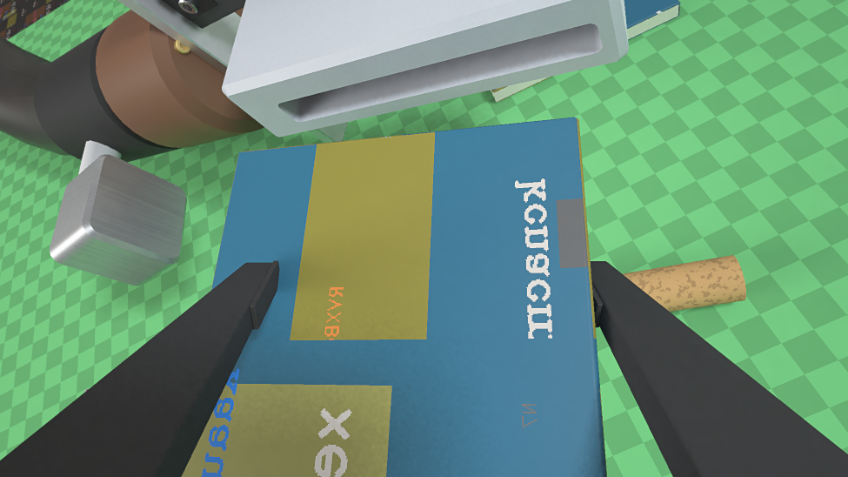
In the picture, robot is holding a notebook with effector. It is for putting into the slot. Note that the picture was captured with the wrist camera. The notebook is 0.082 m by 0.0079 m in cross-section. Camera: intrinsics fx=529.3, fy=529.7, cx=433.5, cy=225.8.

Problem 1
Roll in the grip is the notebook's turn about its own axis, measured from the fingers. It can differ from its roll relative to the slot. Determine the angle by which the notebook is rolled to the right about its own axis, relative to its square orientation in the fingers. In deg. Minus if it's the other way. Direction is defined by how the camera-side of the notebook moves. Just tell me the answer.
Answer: -15
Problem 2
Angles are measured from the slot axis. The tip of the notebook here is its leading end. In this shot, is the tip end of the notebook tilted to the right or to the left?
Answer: It's tilted to the left.
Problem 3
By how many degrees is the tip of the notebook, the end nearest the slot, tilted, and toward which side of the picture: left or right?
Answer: 2° to the left
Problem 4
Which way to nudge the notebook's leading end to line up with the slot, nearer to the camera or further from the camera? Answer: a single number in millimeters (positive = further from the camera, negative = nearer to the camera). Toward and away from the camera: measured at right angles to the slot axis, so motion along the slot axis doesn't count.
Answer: -3.7
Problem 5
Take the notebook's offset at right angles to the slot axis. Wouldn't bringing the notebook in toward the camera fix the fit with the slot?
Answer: Yes
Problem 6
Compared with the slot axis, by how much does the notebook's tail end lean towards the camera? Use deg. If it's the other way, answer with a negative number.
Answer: -1
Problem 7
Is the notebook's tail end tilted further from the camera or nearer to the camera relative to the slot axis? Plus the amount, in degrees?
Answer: further, 1 degree
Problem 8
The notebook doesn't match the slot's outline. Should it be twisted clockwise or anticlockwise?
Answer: anticlockwise
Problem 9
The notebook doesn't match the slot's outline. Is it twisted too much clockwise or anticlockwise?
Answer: clockwise
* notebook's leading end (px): (399, 143)
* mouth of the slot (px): (422, 80)
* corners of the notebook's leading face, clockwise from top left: (239, 151), (577, 116), (577, 133), (254, 164)
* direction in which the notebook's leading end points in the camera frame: [0.04, -0.92, 0.38]
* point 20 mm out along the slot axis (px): (415, 151)
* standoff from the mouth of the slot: 16.0 mm
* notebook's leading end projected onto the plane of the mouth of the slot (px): (405, 88)
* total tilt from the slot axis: 2 degrees
